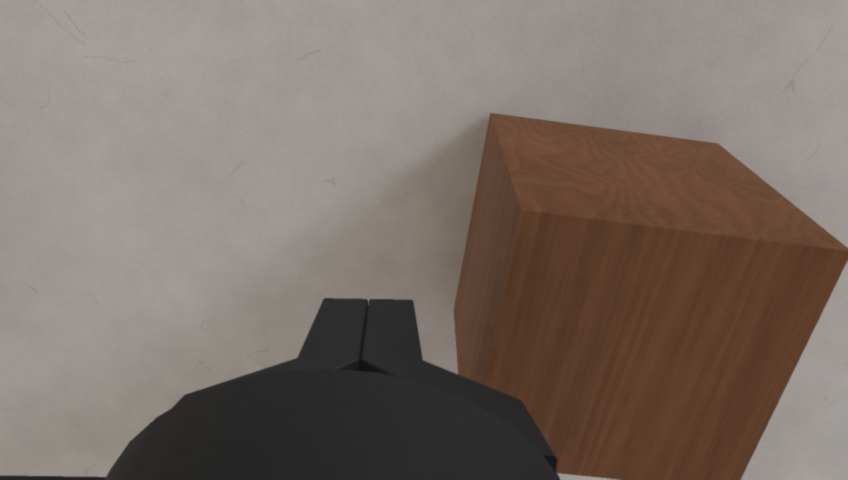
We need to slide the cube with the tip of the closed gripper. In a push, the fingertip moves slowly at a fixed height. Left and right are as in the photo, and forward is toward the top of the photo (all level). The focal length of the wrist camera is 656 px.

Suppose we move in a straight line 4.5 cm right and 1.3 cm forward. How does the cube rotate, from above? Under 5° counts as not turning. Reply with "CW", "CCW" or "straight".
CW

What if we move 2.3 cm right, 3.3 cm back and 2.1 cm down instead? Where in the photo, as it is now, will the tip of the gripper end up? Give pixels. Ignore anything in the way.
(467, 391)

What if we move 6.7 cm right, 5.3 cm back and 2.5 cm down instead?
(622, 438)

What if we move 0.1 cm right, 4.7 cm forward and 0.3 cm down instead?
(367, 110)

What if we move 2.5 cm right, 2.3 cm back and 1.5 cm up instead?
(489, 470)

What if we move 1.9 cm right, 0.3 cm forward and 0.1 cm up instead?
(460, 322)

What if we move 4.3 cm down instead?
(381, 240)
